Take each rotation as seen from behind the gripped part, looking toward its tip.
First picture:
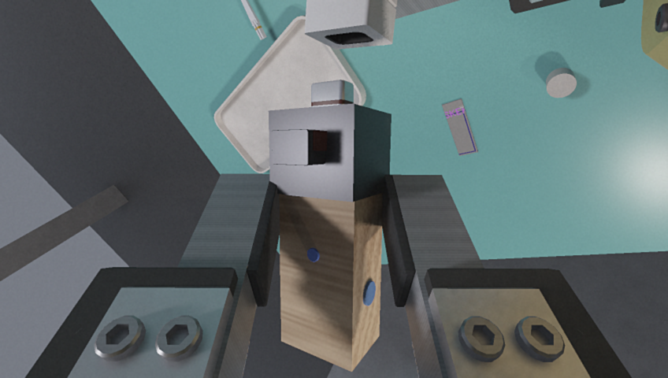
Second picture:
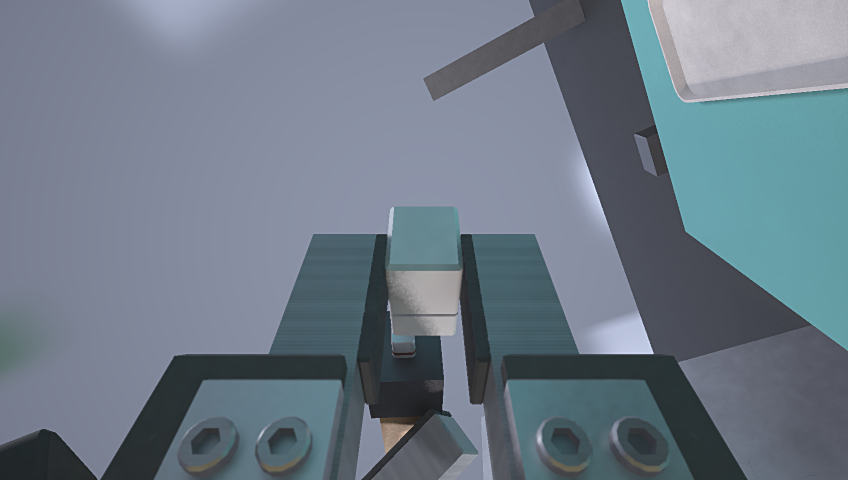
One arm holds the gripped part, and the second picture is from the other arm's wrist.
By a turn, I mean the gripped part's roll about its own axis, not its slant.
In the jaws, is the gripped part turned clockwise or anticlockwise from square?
anticlockwise

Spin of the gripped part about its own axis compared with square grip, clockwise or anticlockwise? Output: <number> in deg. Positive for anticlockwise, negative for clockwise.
32
